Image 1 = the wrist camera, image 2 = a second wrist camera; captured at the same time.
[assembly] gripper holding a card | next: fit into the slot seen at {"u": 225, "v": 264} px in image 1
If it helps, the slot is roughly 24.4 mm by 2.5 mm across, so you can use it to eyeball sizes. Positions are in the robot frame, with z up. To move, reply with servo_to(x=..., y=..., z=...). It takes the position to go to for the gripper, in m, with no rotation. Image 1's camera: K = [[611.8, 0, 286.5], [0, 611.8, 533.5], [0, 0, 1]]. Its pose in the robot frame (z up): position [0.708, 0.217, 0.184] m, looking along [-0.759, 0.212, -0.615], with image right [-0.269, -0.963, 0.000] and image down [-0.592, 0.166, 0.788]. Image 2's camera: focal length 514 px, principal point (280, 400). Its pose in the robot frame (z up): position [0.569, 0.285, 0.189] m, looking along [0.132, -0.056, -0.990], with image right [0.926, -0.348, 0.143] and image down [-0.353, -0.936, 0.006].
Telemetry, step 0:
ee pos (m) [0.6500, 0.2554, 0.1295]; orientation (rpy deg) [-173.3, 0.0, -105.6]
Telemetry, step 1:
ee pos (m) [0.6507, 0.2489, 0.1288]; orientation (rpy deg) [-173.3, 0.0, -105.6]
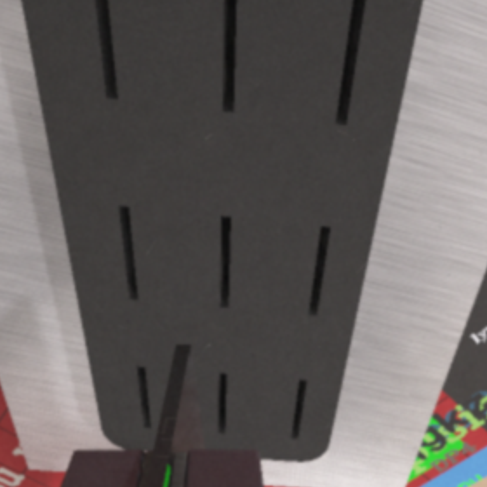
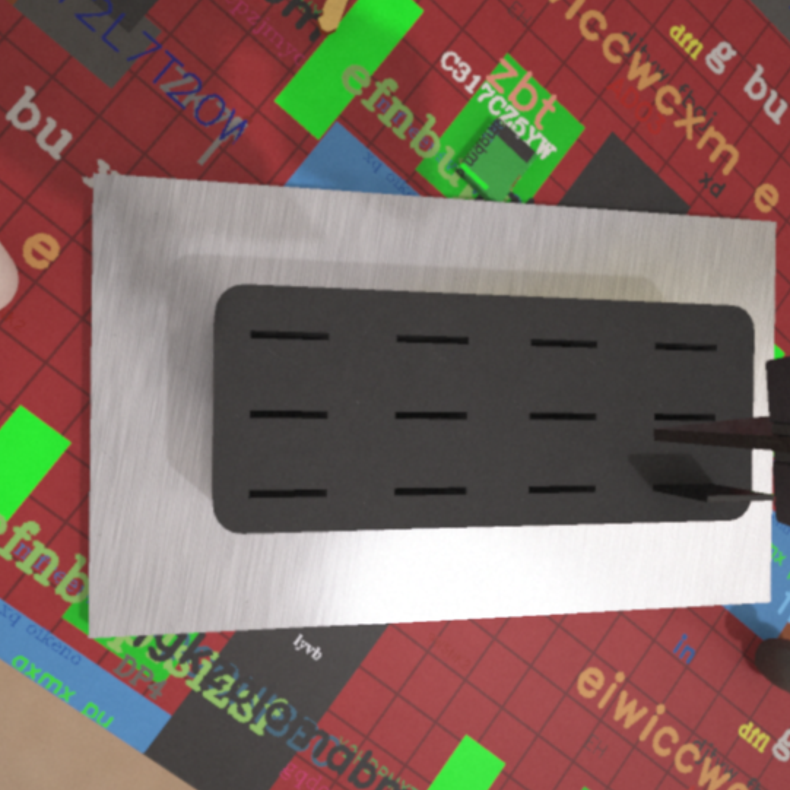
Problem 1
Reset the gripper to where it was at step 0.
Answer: servo_to(x=0.6500, y=0.2554, z=0.1295)

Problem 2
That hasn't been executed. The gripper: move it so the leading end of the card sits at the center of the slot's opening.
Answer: servo_to(x=0.6346, y=0.2545, z=0.0527)

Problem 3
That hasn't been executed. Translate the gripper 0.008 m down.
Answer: servo_to(x=0.6507, y=0.2489, z=0.1208)
